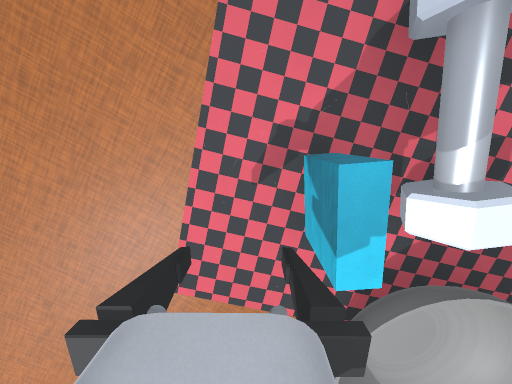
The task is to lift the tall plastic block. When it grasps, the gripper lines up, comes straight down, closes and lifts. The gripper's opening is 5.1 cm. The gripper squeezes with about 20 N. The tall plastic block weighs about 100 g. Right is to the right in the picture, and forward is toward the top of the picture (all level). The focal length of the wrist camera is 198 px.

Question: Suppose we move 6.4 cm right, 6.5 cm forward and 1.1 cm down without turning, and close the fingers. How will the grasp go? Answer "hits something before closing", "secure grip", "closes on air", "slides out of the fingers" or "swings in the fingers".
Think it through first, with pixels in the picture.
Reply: Open fingertips: [306, 135] and [401, 136]
Their height above the table: 4.8 cm
Way in: clear.
Between the pads: nothing. They close 0.5 cm to the side of it.
Answer: closes on air

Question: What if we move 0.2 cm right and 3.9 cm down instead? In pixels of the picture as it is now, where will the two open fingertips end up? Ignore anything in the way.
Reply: [209, 226] and [277, 226]

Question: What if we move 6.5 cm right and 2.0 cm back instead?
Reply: [304, 285] and [390, 286]
